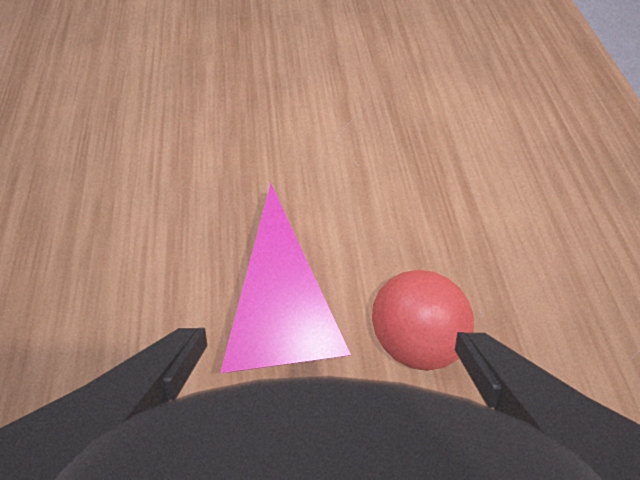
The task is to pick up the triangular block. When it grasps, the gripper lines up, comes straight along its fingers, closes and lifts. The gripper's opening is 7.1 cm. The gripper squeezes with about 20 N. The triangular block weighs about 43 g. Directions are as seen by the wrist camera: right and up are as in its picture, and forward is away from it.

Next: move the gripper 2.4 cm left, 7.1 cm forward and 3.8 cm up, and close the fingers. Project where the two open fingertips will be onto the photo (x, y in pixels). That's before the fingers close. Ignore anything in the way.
(211, 220) and (348, 220)

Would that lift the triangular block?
No

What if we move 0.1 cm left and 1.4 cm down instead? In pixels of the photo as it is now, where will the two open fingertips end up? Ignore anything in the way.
(204, 385) and (452, 390)

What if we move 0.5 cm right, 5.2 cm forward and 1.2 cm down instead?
(259, 326) and (416, 329)
